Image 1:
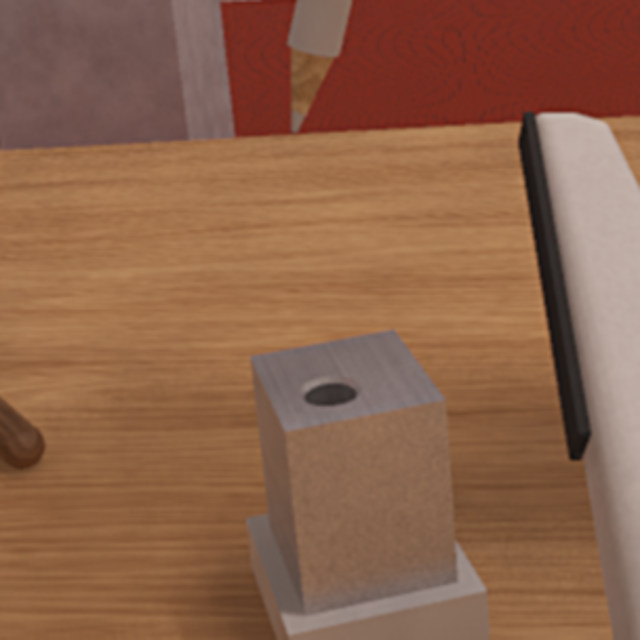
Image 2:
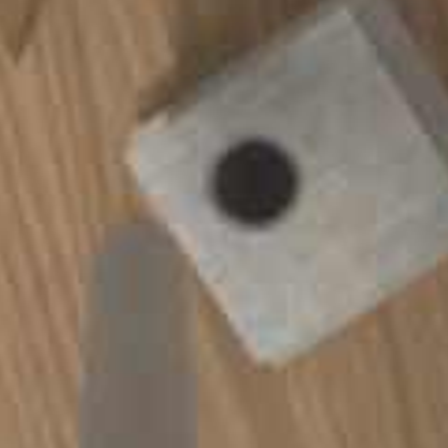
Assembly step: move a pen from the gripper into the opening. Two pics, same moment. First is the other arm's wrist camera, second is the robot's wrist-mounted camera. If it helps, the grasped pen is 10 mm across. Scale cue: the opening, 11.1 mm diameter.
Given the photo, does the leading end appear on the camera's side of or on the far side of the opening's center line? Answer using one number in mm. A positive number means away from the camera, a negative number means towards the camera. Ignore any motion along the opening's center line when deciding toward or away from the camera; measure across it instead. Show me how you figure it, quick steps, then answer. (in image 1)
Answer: Leading end at (294, 131), opening at (330, 390)
Gap along the axis ≈ 59.4 mm
Pushed straight in, it lands at (321, 407)
Its miss has a component of 15.3 px towards the camera
Scale that way ≈ 2.34 px/mm
Offset = 15.3 / 2.34 = 6.5 mm
=> -6.5
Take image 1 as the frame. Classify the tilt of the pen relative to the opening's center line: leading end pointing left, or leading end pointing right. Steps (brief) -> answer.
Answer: Leading end at (294, 131)
20 mm back along its center line: (317, 31)
If it were straight, that would be at (284, 30)
The difference has a component of 32.9 px right
At about 5.32 px/mm, that's 32.9 / 5.32 = 6.2 mm
Its tail end leans asin(6.2 / 20) = 18° that way, so its leading end points left
=> left
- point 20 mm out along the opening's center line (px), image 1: (321, 303)
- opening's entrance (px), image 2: (253, 182)
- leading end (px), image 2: (138, 212)
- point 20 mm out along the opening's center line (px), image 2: (238, 189)
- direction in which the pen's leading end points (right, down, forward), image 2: [0.00, -0.51, 0.86]
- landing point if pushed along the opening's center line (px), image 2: (203, 185)
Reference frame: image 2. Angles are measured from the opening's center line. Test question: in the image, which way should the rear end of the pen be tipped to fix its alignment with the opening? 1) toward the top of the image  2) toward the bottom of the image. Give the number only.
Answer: 1
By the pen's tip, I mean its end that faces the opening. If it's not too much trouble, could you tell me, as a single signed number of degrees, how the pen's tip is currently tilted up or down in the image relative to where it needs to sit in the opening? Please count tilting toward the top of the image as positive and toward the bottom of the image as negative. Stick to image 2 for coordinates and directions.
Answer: +16°
